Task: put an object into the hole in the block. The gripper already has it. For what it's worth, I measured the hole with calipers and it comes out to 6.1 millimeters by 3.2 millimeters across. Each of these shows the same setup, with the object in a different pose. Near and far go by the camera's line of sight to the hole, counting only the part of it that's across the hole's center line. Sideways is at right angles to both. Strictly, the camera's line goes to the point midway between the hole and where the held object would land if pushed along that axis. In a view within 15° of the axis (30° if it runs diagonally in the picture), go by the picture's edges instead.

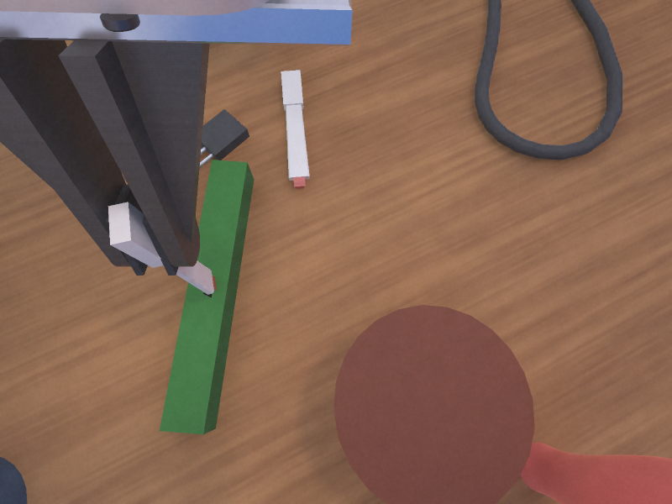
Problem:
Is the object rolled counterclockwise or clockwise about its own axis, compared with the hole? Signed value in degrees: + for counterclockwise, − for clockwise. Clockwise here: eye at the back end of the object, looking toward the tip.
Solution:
17
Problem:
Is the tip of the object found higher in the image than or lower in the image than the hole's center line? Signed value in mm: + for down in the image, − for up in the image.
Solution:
-2
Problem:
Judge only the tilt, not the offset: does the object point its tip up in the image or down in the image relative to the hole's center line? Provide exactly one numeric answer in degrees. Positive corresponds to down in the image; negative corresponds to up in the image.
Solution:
0
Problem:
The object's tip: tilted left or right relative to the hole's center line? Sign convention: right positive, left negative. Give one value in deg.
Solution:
2

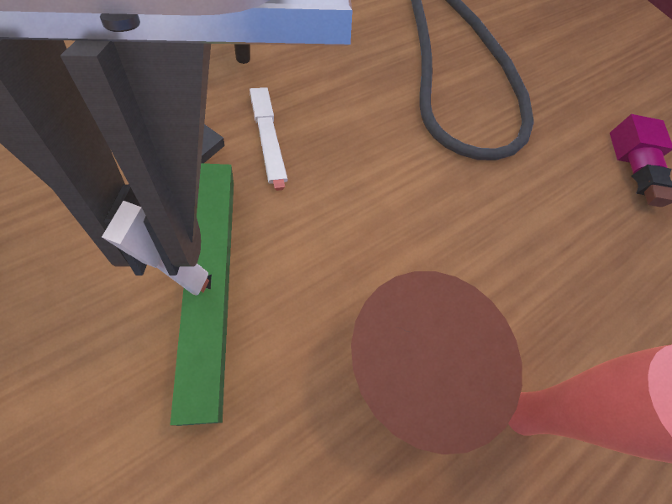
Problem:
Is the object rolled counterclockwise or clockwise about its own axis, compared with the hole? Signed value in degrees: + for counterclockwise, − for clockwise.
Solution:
-23
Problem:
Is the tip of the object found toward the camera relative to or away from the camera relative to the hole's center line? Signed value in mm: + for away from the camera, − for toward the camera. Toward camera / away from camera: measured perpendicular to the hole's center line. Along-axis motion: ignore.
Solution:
-2
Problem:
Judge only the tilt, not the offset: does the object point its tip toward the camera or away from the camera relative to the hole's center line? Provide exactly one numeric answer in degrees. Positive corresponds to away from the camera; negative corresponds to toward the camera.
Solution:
3
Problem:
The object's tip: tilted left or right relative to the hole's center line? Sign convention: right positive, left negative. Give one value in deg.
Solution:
10

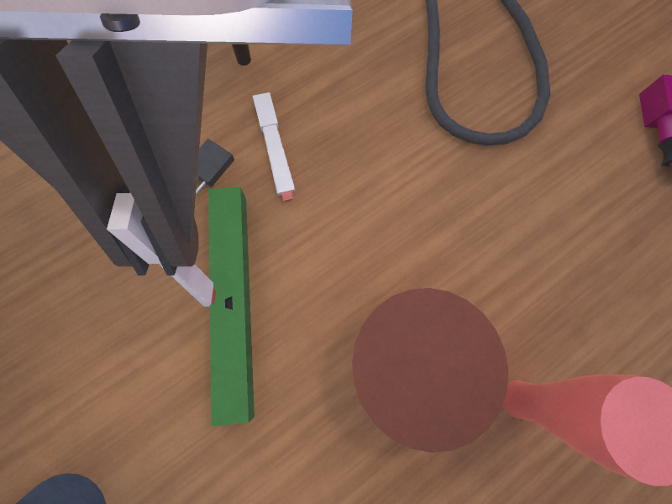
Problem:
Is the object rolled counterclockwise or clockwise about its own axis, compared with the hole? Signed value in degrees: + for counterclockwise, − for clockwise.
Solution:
-5
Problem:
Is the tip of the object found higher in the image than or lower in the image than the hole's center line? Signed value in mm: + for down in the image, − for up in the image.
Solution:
1
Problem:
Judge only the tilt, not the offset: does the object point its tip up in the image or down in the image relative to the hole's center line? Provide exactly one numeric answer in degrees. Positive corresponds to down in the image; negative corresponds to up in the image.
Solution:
10
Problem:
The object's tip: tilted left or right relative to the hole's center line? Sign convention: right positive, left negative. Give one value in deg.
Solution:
4

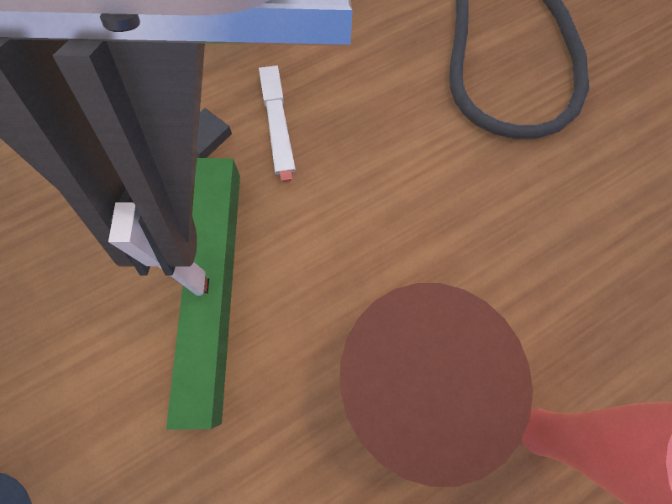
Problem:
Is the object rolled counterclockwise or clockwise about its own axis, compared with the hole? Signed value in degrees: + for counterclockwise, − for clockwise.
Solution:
0
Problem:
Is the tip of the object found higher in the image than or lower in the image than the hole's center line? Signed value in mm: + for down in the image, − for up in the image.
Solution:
0
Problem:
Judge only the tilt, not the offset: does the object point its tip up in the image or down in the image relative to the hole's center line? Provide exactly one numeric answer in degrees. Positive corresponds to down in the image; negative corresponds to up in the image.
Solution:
0
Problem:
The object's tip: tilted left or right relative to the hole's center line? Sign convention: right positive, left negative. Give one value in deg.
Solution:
0

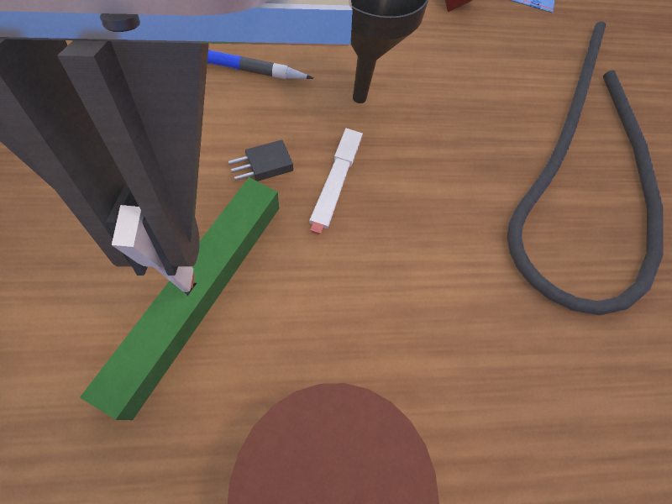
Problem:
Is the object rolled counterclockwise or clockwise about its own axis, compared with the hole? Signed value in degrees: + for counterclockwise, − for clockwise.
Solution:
25
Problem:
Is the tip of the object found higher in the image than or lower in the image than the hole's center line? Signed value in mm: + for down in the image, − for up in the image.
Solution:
0
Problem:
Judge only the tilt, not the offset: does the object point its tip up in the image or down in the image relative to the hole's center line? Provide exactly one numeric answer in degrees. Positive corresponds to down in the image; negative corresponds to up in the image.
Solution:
-8
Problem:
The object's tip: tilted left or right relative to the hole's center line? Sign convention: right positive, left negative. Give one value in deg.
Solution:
-2

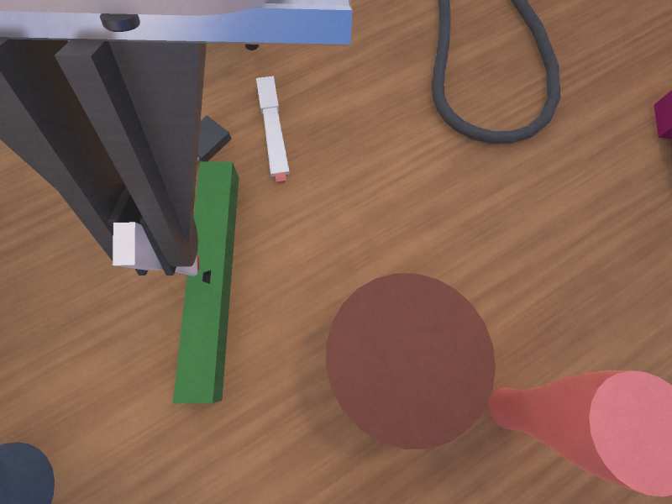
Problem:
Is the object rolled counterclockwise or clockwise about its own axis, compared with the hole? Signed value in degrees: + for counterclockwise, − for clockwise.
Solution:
3
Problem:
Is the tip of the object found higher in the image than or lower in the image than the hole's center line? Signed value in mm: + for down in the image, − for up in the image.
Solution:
-1
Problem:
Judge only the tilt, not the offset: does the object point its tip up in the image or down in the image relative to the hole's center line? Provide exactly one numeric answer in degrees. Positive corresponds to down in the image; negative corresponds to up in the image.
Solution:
-12
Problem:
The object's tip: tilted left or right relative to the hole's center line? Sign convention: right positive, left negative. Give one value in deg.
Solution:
-4

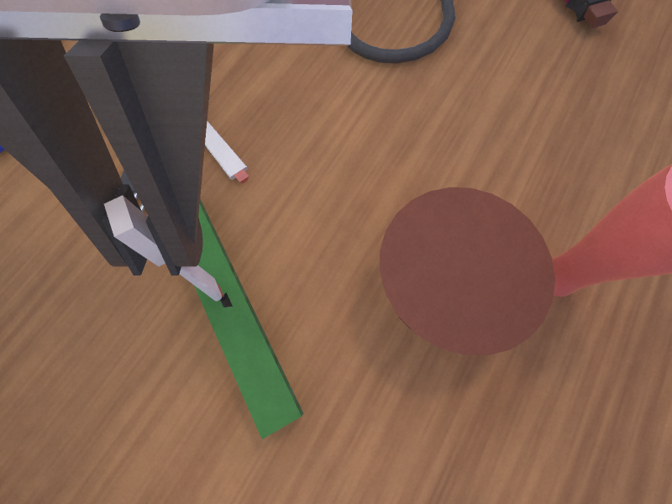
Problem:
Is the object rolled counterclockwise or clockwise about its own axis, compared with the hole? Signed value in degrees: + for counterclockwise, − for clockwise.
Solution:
-1
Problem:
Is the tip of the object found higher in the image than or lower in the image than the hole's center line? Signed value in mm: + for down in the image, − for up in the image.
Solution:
-3
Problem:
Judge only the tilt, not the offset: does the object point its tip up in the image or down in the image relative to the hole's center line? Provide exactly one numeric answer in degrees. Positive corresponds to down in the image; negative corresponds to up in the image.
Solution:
3
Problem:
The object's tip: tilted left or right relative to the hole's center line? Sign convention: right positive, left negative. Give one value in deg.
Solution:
6
